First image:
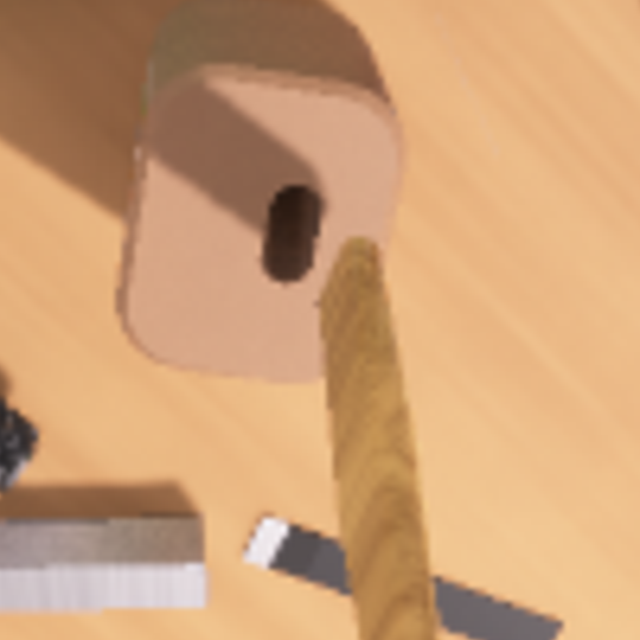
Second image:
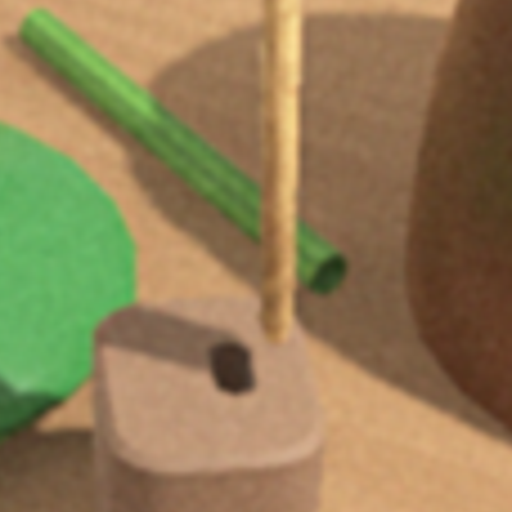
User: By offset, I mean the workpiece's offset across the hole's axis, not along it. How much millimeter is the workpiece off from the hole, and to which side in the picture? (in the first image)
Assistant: 5.5 mm to the right
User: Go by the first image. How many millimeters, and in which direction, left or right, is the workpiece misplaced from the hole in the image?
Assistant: 5.5 mm, right
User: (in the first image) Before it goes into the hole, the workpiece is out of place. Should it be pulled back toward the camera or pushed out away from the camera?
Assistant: Pulled back
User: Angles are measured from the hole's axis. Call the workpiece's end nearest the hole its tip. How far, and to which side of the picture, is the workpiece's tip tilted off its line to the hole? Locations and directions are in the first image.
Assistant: 1.7° to the right
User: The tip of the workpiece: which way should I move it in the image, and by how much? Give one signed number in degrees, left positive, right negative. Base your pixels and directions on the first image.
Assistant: 1.7°
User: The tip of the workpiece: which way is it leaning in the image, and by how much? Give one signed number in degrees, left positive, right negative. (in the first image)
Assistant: -1.7°
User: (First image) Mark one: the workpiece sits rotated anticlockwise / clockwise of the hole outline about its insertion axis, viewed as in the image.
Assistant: clockwise
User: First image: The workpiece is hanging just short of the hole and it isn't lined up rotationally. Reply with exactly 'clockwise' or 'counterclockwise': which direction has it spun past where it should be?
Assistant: clockwise
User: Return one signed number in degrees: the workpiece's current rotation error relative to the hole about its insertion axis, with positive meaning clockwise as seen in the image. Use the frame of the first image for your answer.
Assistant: 10.4
